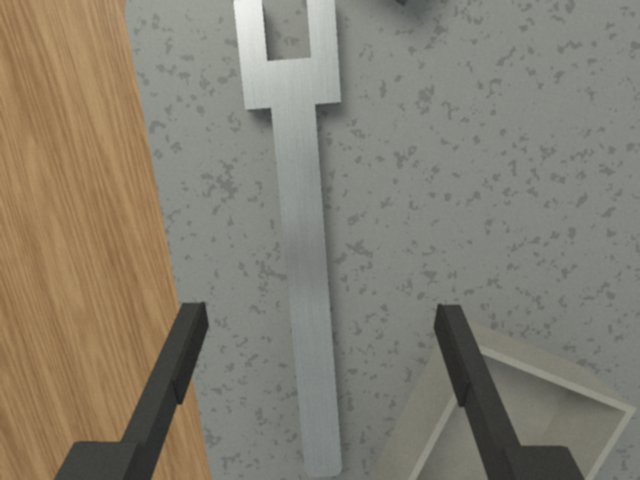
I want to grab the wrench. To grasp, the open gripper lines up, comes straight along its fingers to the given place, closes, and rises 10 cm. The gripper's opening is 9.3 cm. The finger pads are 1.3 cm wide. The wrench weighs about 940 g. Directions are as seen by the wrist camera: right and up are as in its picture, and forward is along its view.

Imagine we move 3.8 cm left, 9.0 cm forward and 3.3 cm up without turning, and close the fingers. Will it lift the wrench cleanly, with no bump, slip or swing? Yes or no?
Yes
